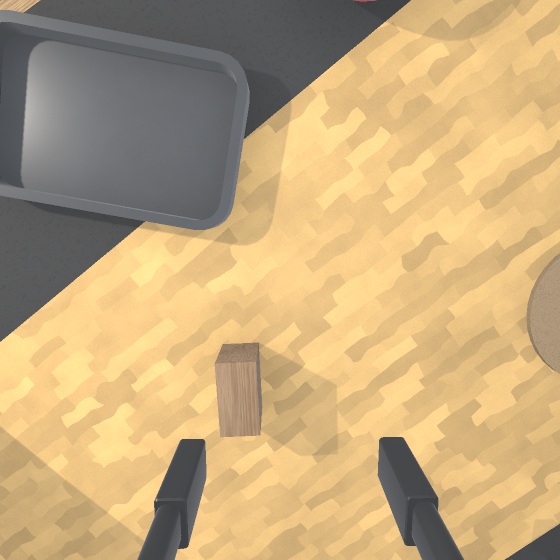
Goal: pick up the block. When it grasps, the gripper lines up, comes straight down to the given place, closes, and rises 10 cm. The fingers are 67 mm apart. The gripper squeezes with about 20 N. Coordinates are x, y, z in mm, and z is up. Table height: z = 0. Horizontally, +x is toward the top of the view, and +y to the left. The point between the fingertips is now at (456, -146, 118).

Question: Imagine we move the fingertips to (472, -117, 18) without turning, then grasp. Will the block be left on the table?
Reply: Yes.

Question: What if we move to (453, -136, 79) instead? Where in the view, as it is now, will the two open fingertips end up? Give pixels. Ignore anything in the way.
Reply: (200, 415) and (337, 414)

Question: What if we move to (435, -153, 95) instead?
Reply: (231, 469) and (378, 467)

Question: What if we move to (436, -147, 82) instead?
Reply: (224, 450) and (361, 449)

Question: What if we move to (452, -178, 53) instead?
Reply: (285, 392) and (405, 391)
